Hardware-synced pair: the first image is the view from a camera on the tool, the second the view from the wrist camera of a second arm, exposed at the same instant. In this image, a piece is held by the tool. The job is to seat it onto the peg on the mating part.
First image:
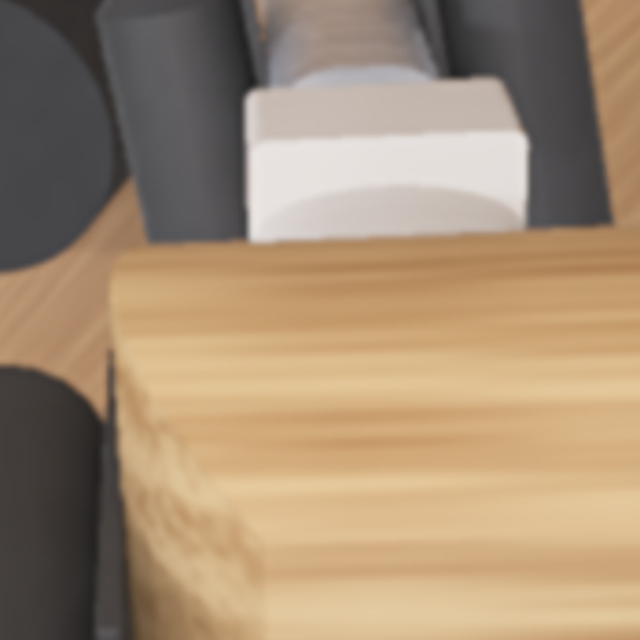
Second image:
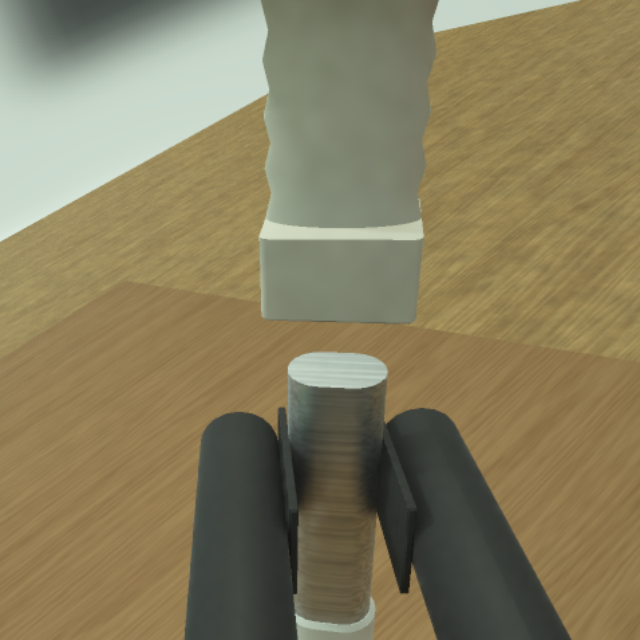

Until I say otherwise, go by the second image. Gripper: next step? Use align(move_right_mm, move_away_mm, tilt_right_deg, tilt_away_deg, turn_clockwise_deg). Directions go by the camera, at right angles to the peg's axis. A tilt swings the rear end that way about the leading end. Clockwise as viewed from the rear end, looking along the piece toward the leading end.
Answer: align(0.0, -0.1, 0, 0, 0)

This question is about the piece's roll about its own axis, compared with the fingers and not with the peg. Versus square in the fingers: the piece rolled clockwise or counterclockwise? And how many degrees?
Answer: 0 degrees
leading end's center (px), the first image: (374, 174)
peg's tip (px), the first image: (362, 123)
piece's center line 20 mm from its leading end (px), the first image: (410, 329)
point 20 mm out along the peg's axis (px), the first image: (393, 259)
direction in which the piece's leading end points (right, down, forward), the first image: [0.05, -0.44, 0.90]
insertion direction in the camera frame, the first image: [0.05, -0.44, 0.90]
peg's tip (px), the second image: (337, 369)
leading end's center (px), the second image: (339, 297)
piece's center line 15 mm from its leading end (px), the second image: (344, 146)
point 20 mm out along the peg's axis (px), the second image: (343, 184)
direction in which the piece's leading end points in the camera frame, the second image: [0.07, 0.83, 0.55]
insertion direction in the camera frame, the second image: [0.07, 0.83, 0.55]
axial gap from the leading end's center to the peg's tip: 8.4 mm
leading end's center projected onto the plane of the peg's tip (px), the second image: (337, 369)
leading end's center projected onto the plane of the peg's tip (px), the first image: (362, 122)
